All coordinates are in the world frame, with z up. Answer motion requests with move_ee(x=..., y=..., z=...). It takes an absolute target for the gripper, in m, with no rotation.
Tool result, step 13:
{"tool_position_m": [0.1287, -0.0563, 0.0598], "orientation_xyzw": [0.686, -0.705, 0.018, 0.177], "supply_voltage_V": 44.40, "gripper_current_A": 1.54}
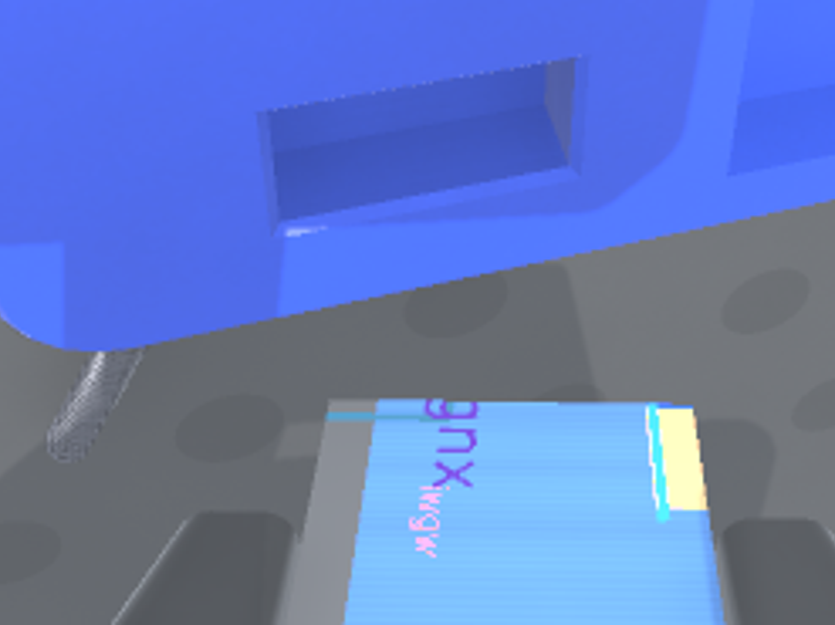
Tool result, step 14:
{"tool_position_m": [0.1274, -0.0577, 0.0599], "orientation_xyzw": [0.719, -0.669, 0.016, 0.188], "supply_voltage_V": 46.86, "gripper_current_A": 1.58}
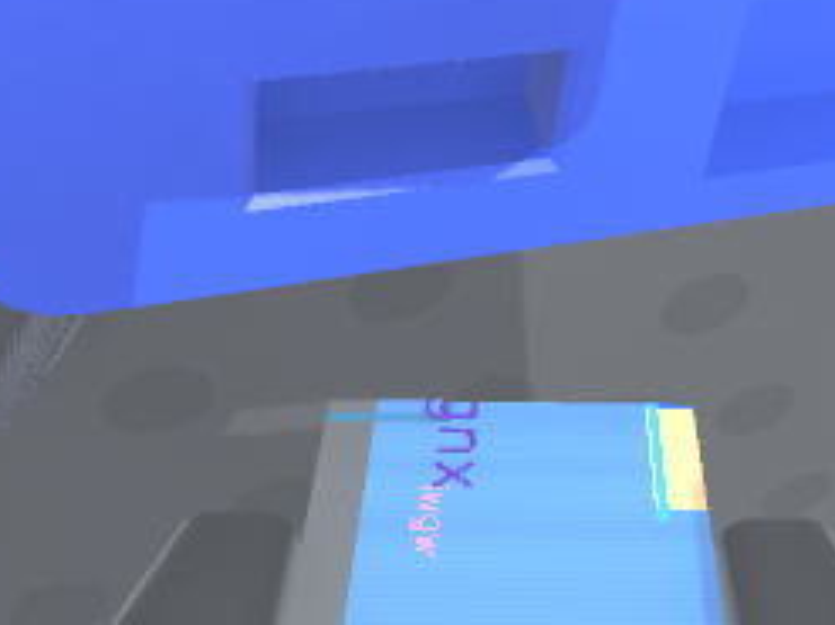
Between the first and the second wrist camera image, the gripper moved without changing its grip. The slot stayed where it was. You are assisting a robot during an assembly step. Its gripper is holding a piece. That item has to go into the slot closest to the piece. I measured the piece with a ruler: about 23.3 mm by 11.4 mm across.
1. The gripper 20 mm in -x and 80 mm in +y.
move_ee(x=0.1074, y=0.0223, z=0.0599)
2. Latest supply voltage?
46.86 V
